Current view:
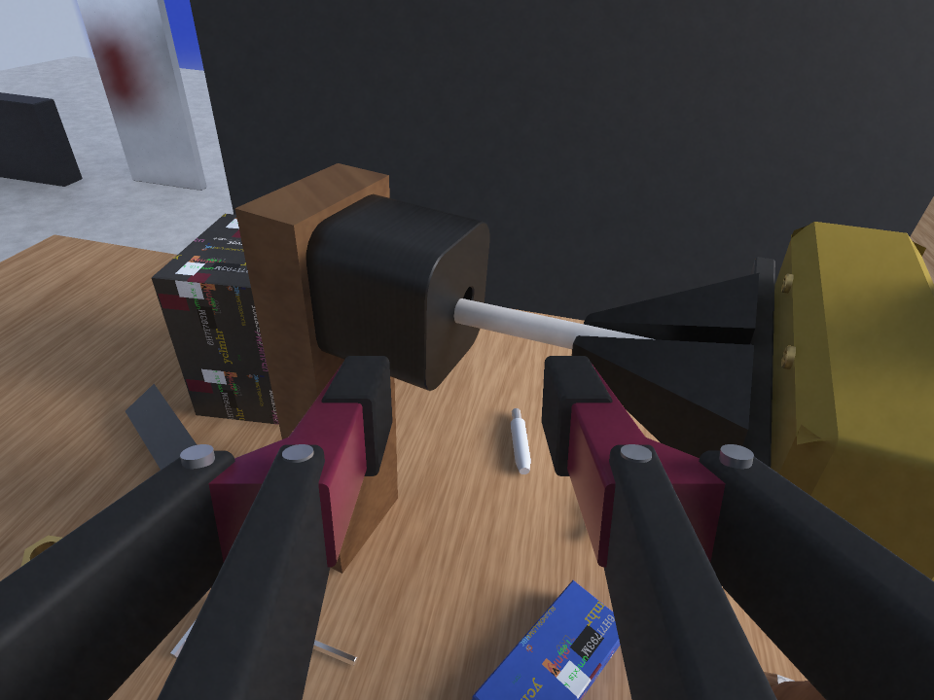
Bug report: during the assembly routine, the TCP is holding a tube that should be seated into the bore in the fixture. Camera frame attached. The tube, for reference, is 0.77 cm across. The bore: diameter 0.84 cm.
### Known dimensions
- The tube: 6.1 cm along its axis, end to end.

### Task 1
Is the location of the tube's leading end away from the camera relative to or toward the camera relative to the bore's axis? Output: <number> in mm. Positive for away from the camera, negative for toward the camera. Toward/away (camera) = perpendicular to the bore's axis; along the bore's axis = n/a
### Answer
-5.8
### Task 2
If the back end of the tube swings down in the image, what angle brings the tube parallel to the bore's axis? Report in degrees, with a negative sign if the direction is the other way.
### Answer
5
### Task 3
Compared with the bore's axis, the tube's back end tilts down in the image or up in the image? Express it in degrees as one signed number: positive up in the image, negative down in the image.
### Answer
5
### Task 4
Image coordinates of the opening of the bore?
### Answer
(468, 299)
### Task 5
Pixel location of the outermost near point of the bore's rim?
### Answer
(463, 298)
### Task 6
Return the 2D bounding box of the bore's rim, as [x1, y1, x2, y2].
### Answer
[462, 287, 473, 312]
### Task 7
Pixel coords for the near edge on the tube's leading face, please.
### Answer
(454, 309)
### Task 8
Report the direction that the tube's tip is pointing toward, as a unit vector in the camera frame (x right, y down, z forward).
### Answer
[-0.91, -0.23, 0.35]
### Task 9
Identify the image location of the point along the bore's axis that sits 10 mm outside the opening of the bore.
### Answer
(496, 308)
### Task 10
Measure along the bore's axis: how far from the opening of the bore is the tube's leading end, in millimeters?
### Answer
0.5 mm
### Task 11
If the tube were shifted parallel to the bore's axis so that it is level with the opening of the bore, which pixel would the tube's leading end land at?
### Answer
(458, 310)
